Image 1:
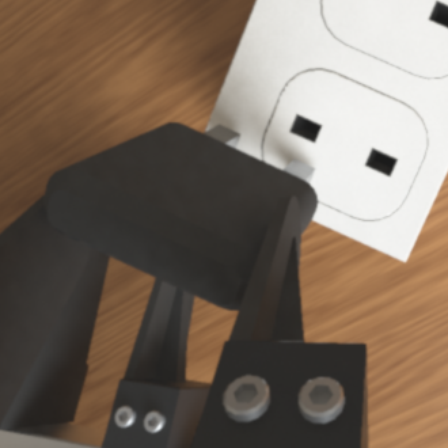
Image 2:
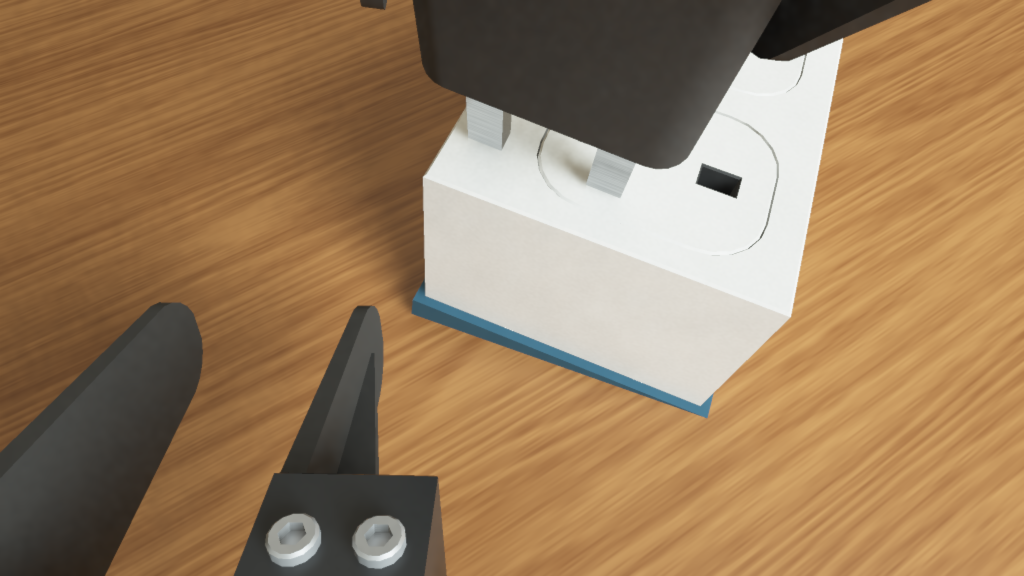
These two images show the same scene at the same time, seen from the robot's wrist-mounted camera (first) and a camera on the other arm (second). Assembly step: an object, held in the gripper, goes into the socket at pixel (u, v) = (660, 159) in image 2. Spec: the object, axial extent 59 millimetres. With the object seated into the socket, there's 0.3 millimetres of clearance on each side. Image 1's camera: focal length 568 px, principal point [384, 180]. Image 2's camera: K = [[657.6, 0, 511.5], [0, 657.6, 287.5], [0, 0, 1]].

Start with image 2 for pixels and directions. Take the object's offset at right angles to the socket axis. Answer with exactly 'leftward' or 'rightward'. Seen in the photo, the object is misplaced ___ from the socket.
leftward

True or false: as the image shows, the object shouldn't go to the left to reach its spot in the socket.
True

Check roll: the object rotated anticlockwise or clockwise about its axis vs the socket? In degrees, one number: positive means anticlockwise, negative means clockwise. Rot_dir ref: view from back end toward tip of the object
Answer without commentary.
-1

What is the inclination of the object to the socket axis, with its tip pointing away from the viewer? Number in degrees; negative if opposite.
13

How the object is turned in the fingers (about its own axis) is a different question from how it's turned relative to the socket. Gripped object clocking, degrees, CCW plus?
-22°

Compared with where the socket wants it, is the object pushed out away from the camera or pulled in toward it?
Pulled in

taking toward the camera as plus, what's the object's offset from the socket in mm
+9.1 mm
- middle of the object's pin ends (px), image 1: [266, 152]
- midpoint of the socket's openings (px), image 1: [343, 145]
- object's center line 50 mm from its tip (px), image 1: [171, 226]
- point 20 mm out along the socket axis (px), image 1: [329, 149]
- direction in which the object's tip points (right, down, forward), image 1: [0.16, -0.32, 0.94]
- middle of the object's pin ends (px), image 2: [547, 159]
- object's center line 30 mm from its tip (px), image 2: [567, 47]
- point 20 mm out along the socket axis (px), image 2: [699, 72]
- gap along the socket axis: 0.09 cm
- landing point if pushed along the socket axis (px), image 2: [546, 163]
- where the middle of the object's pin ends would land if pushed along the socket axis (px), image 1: [267, 152]
